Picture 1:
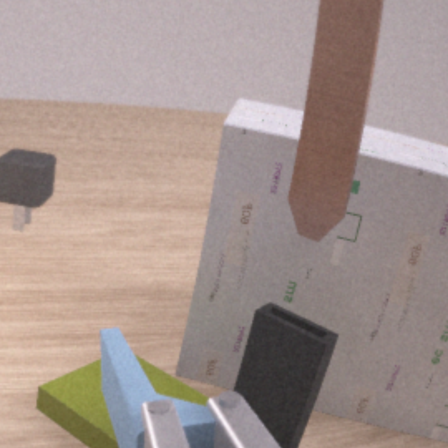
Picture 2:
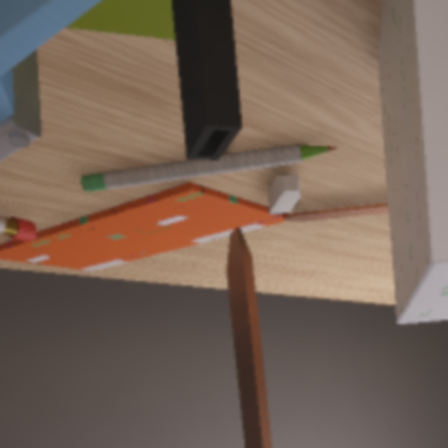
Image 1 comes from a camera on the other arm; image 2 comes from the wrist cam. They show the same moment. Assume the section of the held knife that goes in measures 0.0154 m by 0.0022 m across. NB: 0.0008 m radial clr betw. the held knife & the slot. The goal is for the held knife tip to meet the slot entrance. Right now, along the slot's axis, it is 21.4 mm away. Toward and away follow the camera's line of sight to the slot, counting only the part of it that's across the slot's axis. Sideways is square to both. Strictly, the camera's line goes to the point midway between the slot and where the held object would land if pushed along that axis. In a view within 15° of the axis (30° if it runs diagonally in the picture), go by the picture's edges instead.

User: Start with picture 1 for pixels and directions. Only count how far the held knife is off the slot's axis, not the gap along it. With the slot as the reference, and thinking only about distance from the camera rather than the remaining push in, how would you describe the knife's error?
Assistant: Further from the camera than the target
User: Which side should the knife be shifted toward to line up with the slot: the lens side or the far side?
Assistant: the lens side
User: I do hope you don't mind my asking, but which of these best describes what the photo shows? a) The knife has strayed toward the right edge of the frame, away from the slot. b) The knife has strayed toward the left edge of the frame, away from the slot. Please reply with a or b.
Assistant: b
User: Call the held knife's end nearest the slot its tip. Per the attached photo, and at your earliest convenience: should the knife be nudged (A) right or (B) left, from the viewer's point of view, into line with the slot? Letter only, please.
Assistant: A
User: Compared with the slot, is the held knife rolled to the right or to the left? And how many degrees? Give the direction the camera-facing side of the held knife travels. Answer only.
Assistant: 0°
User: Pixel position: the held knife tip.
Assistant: (308, 238)
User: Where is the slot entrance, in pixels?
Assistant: (297, 322)
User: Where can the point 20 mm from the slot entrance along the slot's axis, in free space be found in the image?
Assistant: (316, 250)
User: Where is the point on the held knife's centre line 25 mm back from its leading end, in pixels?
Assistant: (329, 140)
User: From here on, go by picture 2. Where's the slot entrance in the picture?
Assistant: (213, 144)
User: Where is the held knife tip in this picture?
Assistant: (235, 230)
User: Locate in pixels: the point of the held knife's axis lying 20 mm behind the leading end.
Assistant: (243, 313)
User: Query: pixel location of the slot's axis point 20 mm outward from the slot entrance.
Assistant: (220, 228)
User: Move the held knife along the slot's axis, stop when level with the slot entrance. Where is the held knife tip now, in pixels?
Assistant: (226, 138)
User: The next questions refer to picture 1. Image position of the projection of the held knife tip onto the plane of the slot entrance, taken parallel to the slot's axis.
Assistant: (289, 313)
